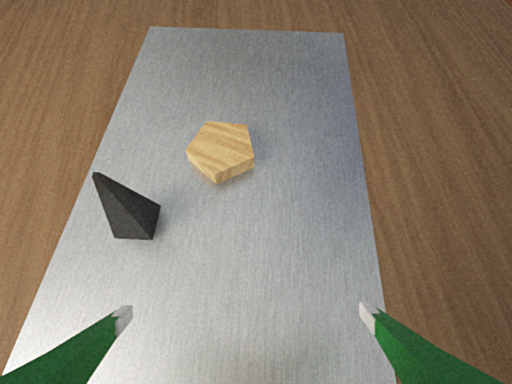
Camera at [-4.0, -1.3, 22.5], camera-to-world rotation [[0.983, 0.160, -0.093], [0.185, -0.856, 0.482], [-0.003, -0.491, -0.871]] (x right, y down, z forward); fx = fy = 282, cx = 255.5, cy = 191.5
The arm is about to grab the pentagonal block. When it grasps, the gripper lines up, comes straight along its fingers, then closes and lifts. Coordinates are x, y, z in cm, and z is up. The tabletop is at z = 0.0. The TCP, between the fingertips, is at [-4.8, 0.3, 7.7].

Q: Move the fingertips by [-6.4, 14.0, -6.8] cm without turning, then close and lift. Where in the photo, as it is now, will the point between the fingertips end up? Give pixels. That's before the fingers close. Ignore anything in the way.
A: [212, 151]

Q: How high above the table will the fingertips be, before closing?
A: 1.0 cm

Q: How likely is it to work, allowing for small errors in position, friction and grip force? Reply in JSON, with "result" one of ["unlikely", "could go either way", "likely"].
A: {"result": "likely"}
